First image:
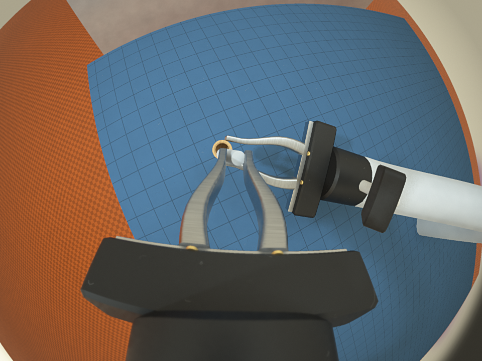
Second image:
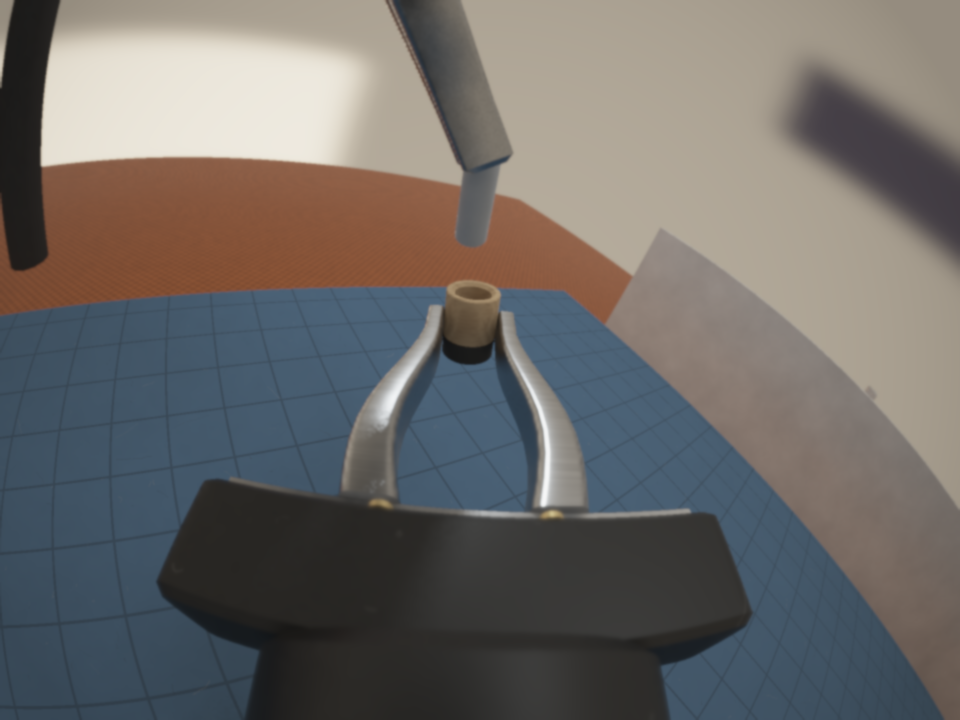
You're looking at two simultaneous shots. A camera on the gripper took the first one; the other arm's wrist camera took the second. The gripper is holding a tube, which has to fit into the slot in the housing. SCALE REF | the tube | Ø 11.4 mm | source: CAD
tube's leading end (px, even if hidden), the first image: [222, 154]
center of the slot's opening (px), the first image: [222, 149]
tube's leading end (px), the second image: [470, 238]
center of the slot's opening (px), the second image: [473, 290]
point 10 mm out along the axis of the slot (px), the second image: [476, 266]
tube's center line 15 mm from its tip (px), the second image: [475, 203]
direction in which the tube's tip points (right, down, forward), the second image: [-0.14, 0.58, 0.80]
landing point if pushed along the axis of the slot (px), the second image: [464, 291]
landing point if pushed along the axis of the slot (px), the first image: [222, 153]

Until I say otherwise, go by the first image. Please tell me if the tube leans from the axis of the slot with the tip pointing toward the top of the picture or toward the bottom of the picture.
up

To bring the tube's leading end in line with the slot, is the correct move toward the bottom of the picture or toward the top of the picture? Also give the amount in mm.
3.6 mm up

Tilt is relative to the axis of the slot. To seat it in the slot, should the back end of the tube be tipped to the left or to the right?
left

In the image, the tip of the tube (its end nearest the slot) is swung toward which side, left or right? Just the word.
left

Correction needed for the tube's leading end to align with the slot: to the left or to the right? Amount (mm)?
0.7 mm left

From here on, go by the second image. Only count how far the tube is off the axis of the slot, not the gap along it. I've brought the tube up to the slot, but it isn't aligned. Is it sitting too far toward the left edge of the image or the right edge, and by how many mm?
The left edge, 3.4 mm

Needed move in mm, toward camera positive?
-1.5 mm
